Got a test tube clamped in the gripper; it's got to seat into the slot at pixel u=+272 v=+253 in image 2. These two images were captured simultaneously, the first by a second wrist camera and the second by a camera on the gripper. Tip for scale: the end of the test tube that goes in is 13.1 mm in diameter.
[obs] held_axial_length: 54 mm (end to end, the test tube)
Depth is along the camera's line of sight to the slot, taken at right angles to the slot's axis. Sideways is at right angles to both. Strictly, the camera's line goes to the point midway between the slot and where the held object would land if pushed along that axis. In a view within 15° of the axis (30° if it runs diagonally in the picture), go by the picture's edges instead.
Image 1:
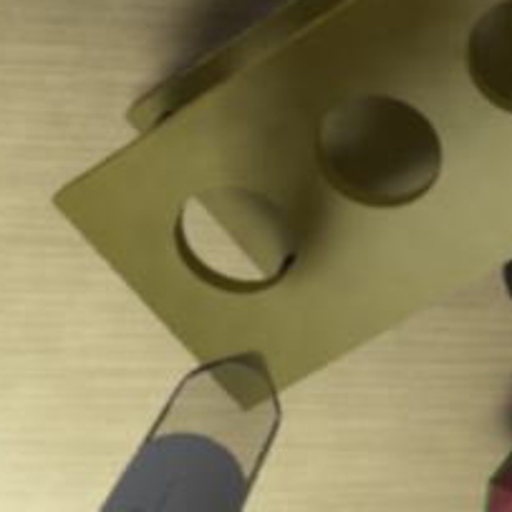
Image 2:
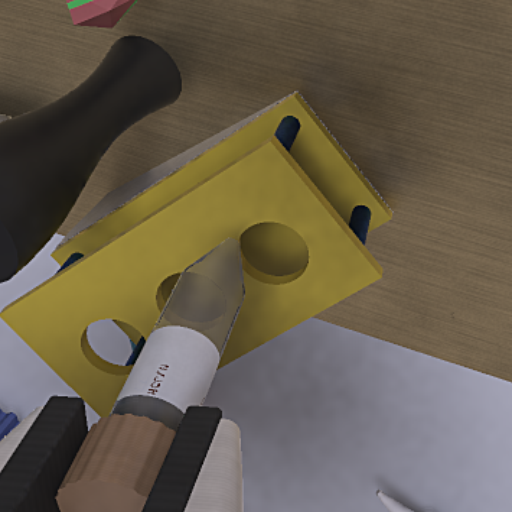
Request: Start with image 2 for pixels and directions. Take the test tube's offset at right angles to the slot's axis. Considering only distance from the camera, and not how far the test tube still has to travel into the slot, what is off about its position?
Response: It is too close to the camera
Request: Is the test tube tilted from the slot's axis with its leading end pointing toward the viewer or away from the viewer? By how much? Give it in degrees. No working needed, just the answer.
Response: toward, 10°
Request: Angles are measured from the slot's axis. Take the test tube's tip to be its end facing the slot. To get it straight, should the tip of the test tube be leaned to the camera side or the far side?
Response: Lean it 10° to the far side.
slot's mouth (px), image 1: (235, 241)
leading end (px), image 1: (253, 361)
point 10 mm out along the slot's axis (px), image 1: (209, 286)
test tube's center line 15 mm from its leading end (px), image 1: (217, 428)
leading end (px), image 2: (231, 243)
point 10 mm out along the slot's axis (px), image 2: (261, 282)
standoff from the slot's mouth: 11 mm
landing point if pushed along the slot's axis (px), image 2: (246, 213)
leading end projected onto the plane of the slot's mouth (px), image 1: (279, 306)
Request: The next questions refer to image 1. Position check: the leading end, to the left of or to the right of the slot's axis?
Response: right
